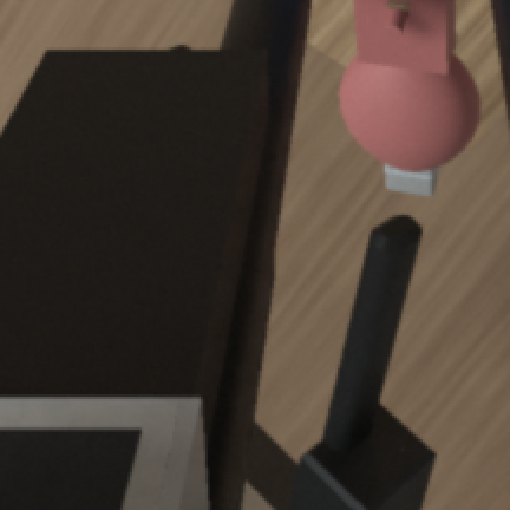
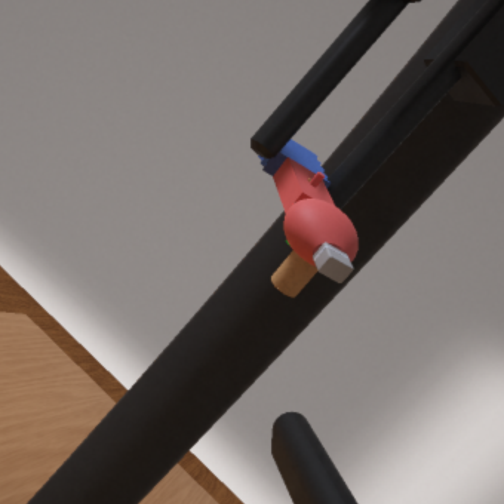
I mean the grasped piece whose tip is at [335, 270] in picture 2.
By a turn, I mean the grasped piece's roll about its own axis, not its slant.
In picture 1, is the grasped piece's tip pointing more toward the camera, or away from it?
away

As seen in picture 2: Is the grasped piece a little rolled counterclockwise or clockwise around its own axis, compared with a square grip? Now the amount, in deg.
12.0° counterclockwise

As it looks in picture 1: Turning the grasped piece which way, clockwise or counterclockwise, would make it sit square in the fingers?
counterclockwise

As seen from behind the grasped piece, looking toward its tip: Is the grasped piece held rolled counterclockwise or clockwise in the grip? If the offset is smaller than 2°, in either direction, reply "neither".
clockwise

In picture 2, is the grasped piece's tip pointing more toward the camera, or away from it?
toward
